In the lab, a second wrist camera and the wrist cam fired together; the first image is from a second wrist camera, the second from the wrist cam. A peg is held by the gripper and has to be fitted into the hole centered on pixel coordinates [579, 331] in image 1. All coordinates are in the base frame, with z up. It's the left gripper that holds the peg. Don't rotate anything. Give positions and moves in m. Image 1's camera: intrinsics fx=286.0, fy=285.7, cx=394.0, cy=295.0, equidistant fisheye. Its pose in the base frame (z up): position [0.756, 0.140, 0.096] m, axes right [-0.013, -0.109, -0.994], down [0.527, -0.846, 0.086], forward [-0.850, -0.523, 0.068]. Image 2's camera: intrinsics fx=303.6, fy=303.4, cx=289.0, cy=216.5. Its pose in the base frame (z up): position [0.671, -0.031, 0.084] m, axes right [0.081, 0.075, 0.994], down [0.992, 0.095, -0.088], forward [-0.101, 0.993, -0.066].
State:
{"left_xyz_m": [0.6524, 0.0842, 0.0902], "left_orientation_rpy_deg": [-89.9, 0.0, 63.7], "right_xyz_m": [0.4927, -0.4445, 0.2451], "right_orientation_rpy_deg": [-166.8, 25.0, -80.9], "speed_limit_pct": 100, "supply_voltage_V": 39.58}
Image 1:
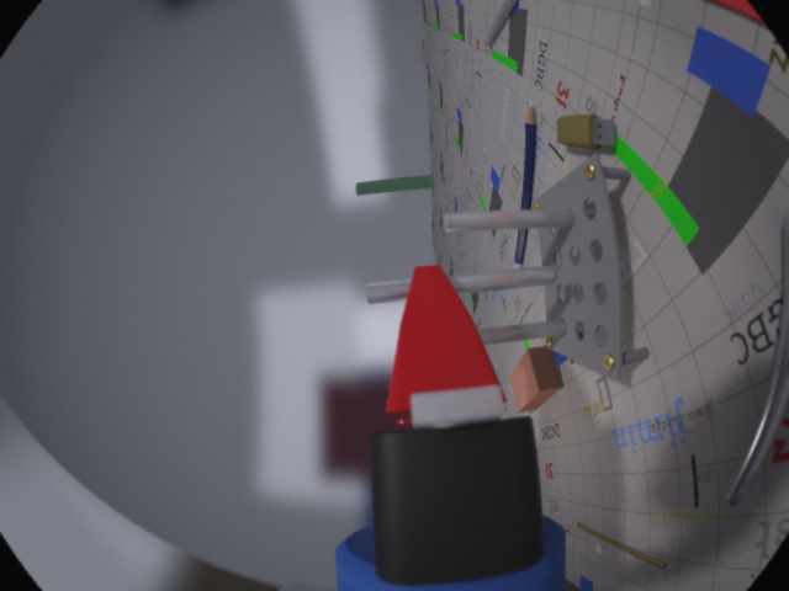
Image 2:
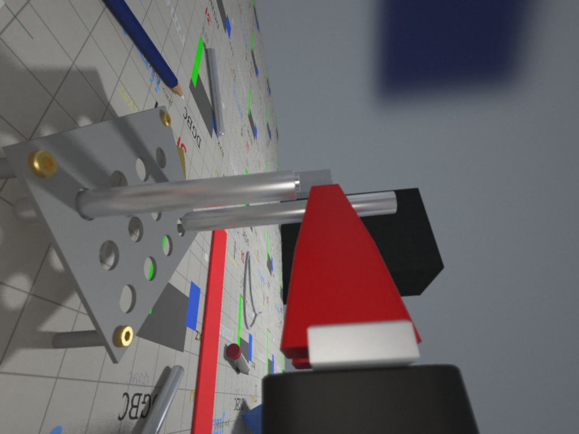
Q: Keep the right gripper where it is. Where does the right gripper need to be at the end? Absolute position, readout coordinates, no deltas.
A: [0.4927, -0.4445, 0.2451]
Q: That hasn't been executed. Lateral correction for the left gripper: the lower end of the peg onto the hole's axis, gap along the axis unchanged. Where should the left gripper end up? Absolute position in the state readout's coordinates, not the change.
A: [0.6632, 0.0598, 0.0902]
